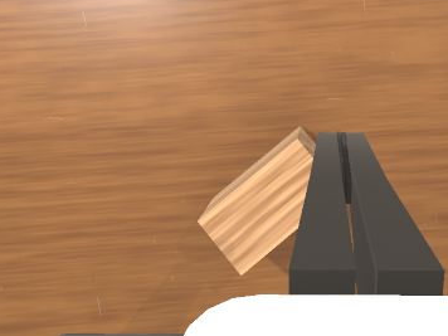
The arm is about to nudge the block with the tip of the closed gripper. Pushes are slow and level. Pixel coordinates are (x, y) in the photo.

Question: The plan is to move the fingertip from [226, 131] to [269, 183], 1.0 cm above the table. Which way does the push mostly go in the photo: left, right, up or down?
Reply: down

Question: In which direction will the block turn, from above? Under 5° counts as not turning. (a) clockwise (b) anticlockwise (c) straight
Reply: c
